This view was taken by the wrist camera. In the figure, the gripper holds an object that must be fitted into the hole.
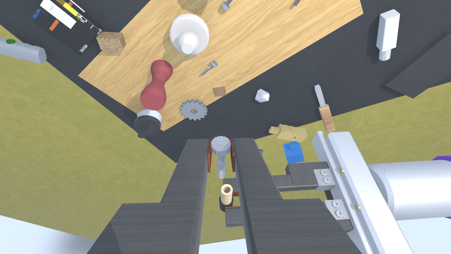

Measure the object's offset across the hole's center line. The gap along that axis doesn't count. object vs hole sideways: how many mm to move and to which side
4.3 mm, right
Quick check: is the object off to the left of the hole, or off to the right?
It's off to the left.
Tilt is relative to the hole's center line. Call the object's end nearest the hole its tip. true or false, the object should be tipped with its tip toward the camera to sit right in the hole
false
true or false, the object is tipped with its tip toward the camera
true
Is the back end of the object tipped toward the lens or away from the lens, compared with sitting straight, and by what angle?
Away from the lens, 6°
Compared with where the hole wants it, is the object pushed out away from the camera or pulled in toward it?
Pulled in
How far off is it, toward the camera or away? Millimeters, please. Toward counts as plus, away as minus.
+2.0 mm
